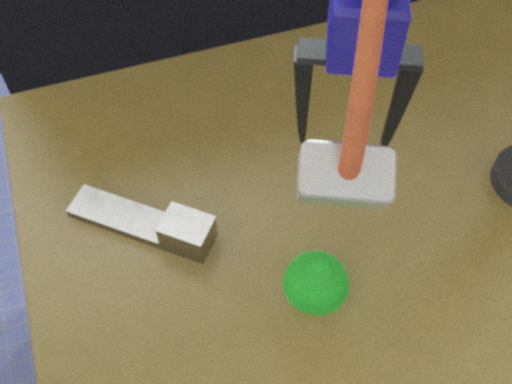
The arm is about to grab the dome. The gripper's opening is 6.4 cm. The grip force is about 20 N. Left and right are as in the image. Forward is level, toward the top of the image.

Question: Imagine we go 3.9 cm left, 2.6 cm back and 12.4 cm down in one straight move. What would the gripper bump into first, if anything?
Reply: Nothing
